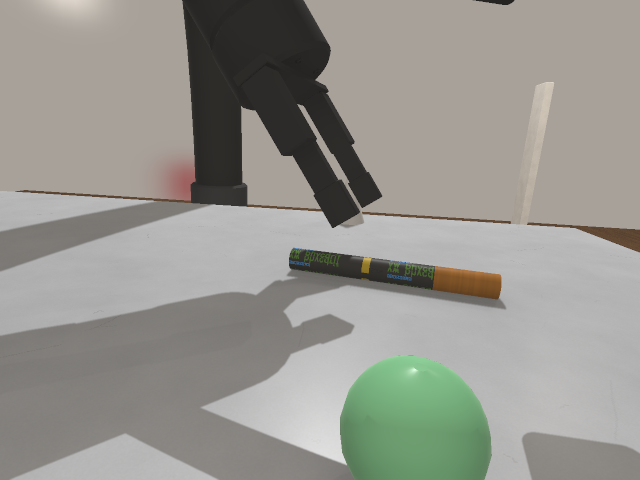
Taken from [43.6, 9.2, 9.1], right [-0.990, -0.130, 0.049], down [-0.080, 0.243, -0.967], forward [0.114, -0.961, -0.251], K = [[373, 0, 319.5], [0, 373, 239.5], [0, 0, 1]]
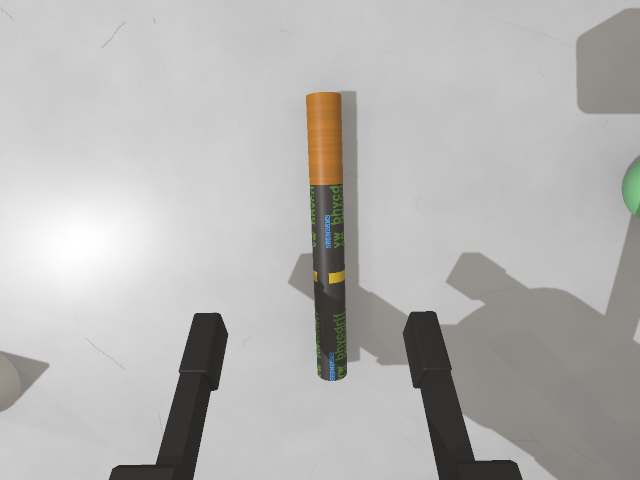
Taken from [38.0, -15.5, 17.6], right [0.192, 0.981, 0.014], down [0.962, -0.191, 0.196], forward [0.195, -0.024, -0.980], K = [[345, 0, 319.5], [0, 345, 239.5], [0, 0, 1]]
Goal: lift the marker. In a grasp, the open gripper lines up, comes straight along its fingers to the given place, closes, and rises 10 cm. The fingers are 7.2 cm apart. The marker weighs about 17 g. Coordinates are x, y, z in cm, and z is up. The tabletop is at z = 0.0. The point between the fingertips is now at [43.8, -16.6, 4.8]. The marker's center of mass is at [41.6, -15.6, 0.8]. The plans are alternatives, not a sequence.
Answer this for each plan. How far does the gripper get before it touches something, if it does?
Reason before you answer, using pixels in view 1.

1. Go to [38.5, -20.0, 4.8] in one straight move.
Path of the gripper's tip: [361, 209] to [432, 207]
Height above the table: 4.8 cm to 4.8 cm
Nothing is in the way.
Answer: All the way

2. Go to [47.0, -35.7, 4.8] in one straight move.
Path of the gripper's tip: [361, 209] to [338, 181]
Height above the table: 4.8 cm to 4.8 cm
After 14.3 cm, a finger hits the cone at [347, 185].
Answer: About 14.3 cm
